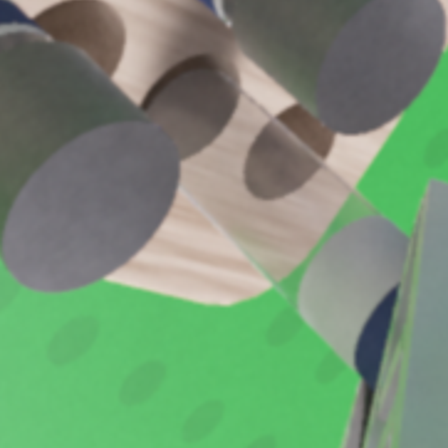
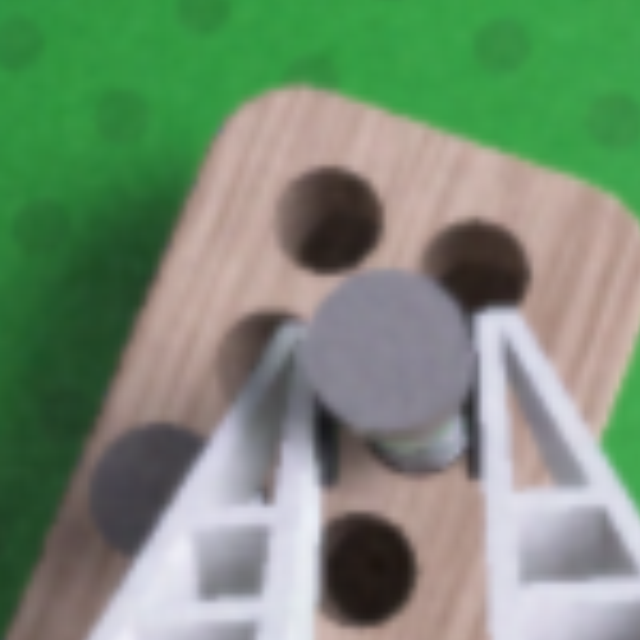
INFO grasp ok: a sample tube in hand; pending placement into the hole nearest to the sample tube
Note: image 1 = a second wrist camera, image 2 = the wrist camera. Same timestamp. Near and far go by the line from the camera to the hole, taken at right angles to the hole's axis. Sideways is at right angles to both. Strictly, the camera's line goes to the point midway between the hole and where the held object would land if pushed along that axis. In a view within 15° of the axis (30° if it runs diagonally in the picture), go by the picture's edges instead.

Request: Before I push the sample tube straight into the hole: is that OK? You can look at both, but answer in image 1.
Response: Yes. It's lined up and straight, so guide it straight in.
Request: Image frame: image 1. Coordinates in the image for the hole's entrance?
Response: (188, 108)
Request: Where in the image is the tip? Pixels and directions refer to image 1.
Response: (185, 113)
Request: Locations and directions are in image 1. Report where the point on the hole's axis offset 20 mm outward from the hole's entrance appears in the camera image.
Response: (315, 230)
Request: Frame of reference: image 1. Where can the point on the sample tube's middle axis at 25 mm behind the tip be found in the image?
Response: (348, 269)
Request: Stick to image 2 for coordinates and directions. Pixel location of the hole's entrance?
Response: (417, 420)
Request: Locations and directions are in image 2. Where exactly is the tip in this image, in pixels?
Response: (420, 422)
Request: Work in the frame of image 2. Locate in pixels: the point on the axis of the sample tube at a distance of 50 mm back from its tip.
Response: (387, 350)
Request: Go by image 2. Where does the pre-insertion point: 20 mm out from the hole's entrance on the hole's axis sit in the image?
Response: (406, 396)
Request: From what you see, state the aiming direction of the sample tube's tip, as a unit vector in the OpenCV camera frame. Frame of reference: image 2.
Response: [0.07, 0.18, 0.98]
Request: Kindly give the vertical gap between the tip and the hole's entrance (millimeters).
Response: 0.2 mm
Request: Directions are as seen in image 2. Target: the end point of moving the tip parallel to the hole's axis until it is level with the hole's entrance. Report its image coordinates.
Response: (420, 422)
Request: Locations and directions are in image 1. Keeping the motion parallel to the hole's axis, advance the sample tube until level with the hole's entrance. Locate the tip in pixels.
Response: (184, 112)
